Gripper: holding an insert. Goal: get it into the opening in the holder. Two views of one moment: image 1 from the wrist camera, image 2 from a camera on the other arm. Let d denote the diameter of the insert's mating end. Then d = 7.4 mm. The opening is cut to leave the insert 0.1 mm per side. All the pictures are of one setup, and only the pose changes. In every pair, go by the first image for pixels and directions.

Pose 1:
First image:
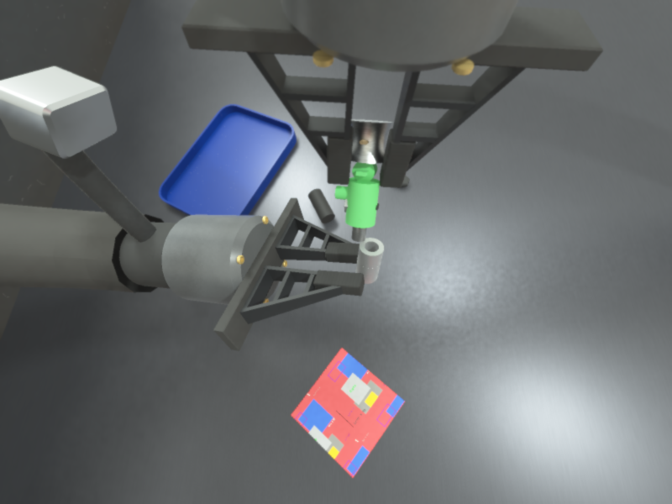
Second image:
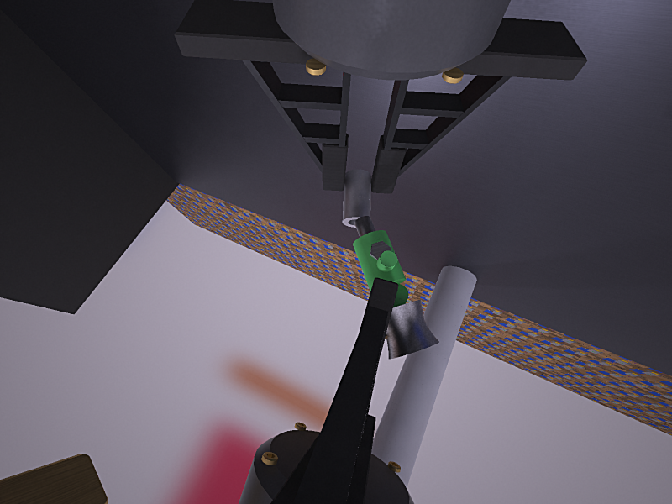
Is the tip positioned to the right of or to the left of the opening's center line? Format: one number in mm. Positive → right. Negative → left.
-7.4
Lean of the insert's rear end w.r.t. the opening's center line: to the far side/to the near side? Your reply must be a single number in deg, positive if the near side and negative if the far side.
-21
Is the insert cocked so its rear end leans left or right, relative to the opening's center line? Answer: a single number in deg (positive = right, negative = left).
-3
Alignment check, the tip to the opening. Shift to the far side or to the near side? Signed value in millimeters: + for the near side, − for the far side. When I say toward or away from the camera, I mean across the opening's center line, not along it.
2.3
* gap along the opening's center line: 1.6 mm

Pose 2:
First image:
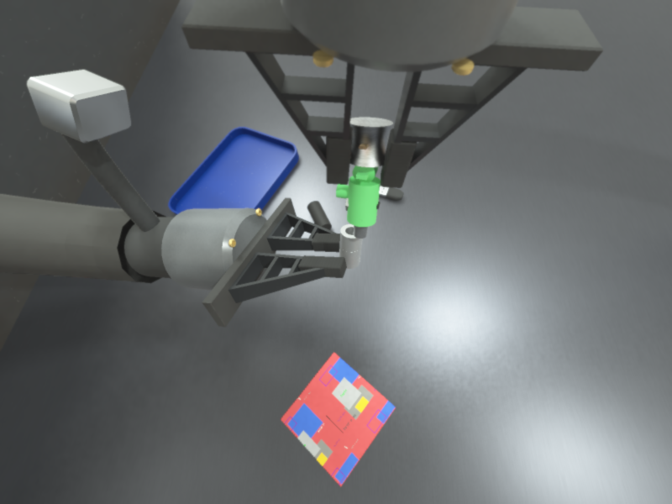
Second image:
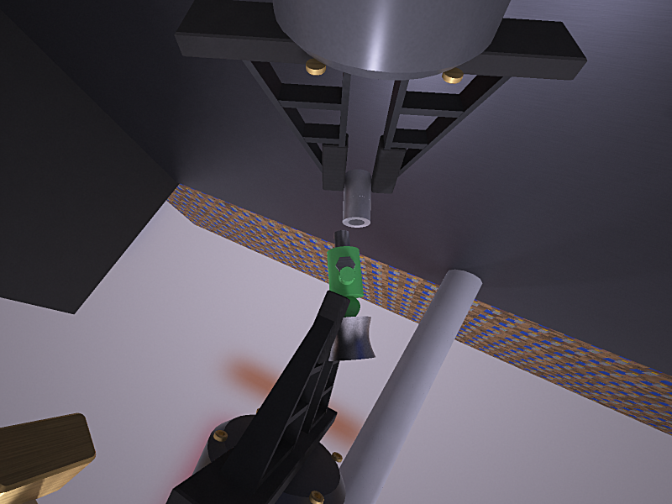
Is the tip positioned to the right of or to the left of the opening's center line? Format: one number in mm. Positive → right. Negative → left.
4.7
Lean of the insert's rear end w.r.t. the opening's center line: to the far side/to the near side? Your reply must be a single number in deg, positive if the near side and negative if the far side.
-7
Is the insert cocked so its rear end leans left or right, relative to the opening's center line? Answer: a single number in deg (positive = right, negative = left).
-1
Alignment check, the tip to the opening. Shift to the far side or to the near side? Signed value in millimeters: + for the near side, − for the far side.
-7.4
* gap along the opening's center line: 3.4 mm

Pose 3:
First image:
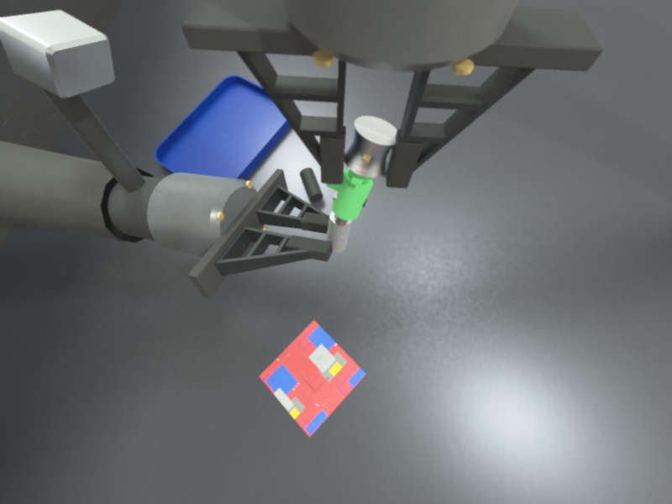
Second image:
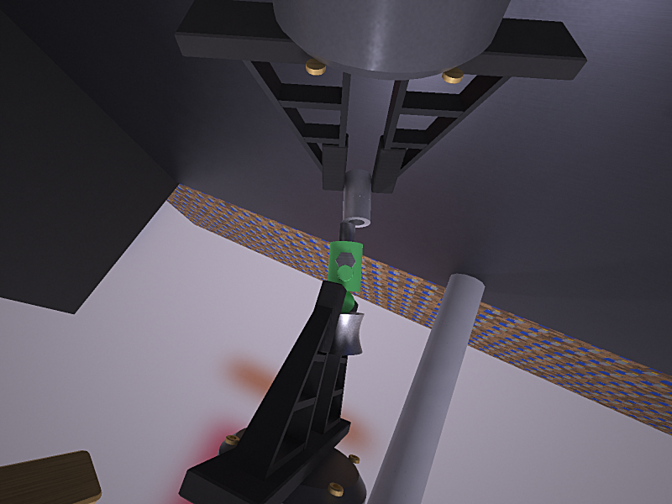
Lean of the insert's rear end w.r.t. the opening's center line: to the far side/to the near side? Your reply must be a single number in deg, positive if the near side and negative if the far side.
2
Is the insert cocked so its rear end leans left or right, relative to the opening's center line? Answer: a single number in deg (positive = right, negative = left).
8
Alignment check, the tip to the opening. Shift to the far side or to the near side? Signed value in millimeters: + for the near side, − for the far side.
-4.1
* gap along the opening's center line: 0.6 mm

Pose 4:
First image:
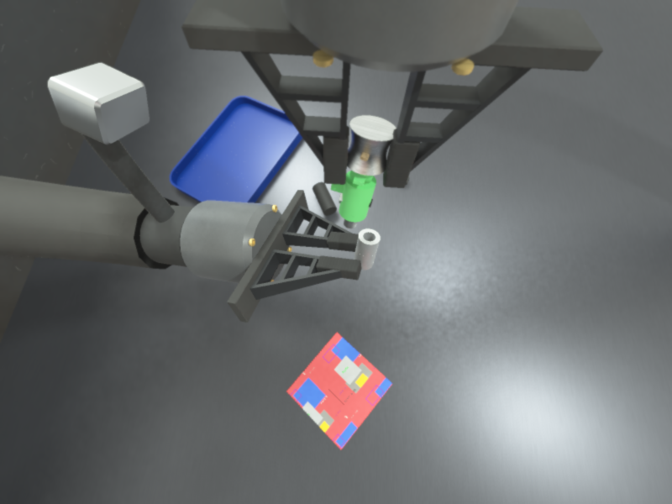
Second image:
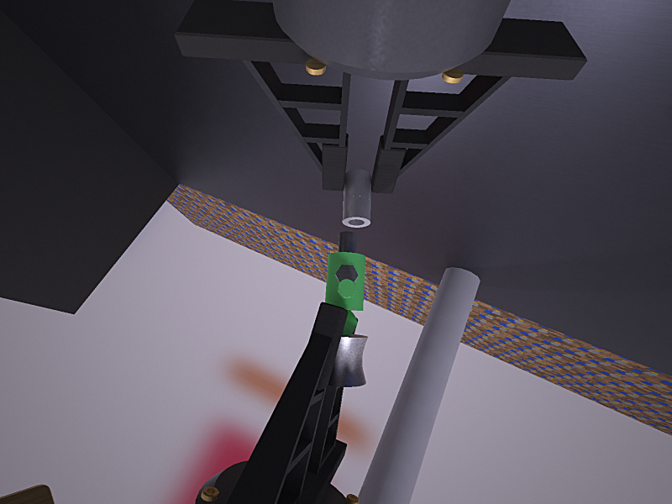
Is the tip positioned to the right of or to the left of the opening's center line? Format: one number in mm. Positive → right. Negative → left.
-12.4
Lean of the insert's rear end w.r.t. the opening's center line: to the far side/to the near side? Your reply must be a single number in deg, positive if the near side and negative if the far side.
1
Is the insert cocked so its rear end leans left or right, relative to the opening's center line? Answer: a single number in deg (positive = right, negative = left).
4
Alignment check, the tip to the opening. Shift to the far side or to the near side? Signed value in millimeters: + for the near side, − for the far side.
-3.2
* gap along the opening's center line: 10.0 mm

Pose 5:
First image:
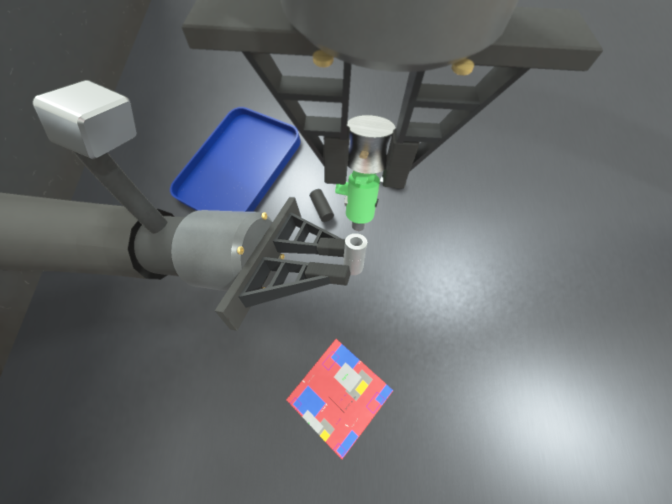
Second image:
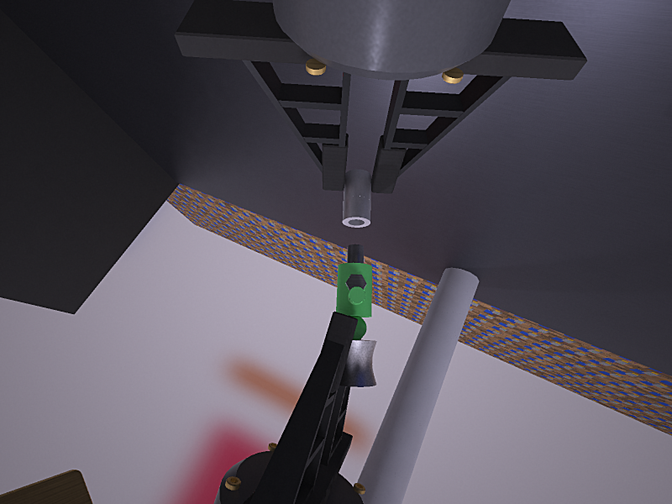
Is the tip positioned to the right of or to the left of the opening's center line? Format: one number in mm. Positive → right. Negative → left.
0.0
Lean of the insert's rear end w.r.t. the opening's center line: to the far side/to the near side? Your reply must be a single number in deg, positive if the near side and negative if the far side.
0
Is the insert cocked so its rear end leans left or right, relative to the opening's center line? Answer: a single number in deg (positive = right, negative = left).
0
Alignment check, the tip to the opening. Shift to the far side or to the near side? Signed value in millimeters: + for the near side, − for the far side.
0.0
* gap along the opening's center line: 11.6 mm

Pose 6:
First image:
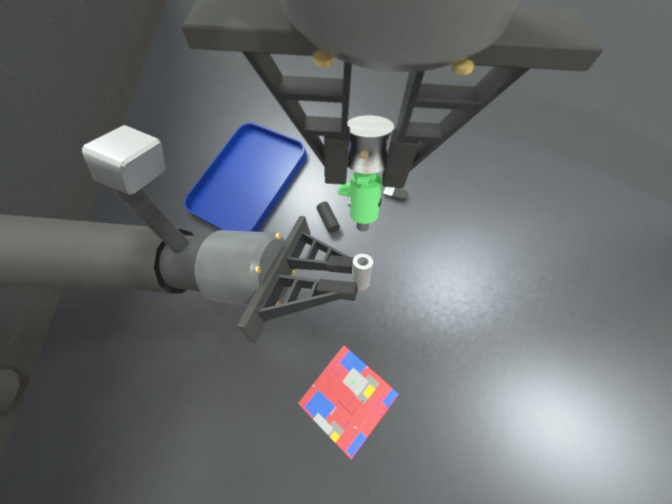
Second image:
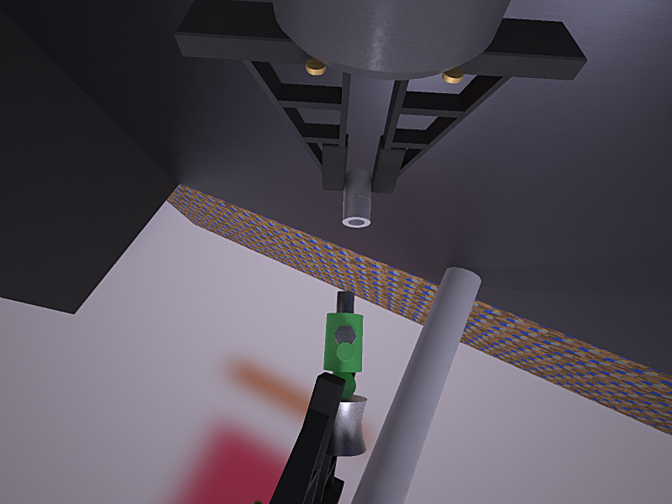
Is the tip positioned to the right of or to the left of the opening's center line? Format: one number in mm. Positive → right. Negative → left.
-2.5
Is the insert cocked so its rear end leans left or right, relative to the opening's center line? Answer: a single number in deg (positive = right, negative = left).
-2
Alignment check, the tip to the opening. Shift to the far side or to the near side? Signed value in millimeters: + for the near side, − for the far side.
-3.5
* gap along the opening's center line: 32.9 mm
